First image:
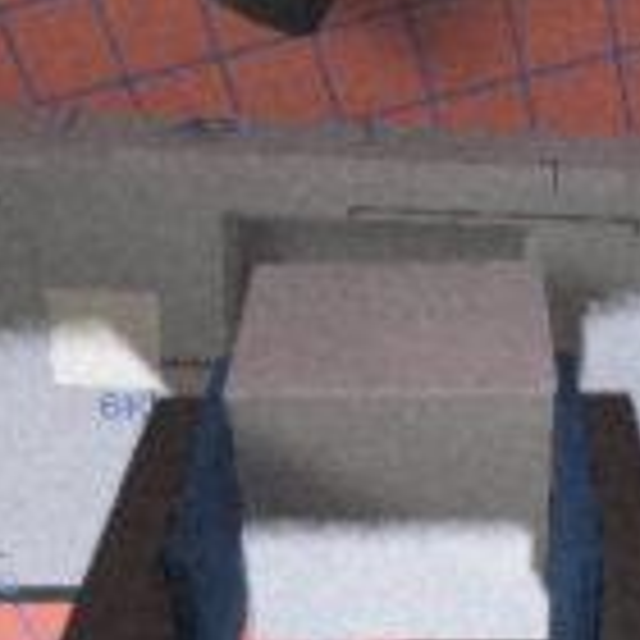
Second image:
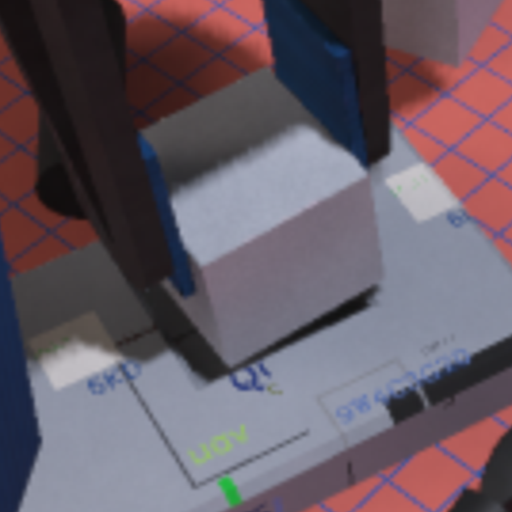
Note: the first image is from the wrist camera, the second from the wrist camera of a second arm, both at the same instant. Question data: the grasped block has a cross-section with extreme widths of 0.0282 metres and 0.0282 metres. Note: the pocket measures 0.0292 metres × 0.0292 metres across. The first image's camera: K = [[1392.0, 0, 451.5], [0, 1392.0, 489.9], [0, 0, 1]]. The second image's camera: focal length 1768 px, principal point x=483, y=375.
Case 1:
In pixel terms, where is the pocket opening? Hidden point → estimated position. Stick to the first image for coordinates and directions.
x=377, y=358
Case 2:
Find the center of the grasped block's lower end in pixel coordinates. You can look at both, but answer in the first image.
x=402, y=383
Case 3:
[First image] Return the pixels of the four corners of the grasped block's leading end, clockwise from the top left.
x=256, y=262, x=540, y=259, x=534, y=492, x=279, y=494
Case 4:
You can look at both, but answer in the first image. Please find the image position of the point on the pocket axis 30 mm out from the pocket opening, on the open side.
x=377, y=529
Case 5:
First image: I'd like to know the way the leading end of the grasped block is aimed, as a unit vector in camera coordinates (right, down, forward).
[0.00, -0.58, 0.82]
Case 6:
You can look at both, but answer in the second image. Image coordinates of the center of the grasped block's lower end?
x=260, y=267
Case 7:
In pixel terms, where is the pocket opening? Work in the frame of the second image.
x=243, y=279
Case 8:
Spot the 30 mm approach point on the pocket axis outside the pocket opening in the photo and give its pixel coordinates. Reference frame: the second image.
x=217, y=147
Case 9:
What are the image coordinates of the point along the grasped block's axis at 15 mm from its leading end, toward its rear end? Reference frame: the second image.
x=245, y=204
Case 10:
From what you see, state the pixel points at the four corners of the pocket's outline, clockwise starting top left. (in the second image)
x=119, y=257, x=282, y=185, x=369, y=301, x=200, y=381
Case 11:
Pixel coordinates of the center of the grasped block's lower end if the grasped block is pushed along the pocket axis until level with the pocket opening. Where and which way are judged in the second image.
x=262, y=278
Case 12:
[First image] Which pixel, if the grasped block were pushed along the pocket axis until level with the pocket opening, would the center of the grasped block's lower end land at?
x=402, y=370
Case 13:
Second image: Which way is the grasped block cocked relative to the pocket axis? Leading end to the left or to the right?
right
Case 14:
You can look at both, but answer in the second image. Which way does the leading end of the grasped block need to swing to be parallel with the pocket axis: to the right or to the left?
left
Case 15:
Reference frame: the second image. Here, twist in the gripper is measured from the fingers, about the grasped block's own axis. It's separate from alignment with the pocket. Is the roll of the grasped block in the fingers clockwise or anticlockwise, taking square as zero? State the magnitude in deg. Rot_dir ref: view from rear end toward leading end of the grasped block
0.0°
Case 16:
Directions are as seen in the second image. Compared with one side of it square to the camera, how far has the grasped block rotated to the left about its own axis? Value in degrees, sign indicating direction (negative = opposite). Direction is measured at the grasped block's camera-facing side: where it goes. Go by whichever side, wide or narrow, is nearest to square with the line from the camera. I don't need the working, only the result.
-21.3
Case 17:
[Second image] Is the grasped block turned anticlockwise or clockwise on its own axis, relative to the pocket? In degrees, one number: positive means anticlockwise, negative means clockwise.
4.2
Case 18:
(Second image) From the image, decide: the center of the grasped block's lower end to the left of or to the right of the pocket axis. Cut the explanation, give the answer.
right
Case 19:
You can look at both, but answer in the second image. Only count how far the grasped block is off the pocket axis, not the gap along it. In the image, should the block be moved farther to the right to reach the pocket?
No
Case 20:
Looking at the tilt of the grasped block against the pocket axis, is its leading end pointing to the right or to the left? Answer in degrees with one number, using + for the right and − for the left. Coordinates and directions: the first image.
2.1
